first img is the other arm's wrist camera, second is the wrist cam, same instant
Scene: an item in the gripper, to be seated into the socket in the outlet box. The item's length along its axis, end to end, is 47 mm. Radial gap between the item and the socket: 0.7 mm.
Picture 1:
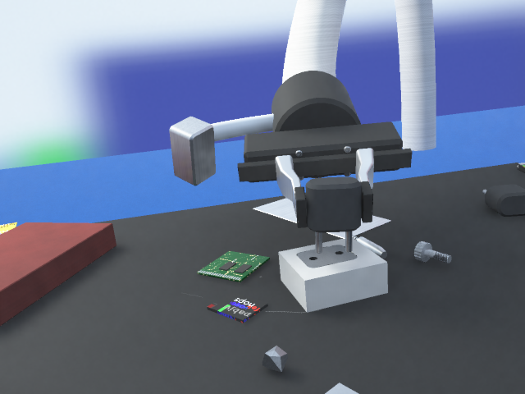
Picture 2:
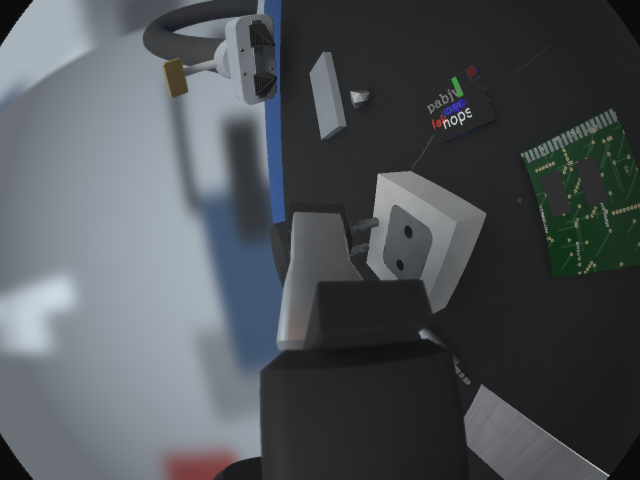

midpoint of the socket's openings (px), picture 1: (326, 255)
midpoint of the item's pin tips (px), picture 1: (333, 251)
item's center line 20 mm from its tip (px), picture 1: (333, 222)
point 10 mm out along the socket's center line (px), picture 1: (325, 241)
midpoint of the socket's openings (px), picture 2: (404, 249)
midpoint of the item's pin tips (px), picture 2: (372, 234)
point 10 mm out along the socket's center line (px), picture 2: (386, 254)
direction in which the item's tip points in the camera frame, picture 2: [0.93, -0.24, 0.27]
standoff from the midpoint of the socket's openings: 8.5 mm
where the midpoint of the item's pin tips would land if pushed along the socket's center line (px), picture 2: (386, 231)
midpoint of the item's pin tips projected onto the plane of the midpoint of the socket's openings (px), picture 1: (334, 264)

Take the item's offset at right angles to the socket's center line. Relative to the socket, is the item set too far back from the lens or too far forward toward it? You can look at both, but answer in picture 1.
Too far forward toward the lens, 14.0 mm.

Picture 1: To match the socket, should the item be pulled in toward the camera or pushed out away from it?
Pushed out

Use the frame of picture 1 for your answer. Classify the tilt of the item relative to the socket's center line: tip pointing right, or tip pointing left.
left

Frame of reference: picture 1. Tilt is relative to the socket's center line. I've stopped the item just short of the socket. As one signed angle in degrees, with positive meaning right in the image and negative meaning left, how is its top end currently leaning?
2°

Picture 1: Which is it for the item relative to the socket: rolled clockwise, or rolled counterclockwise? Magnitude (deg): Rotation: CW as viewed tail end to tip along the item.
18° clockwise

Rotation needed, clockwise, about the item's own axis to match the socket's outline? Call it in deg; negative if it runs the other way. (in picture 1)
-18

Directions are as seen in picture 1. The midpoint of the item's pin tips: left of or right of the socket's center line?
right

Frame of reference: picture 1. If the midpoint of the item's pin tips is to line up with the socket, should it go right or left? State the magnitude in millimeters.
5.0 mm left
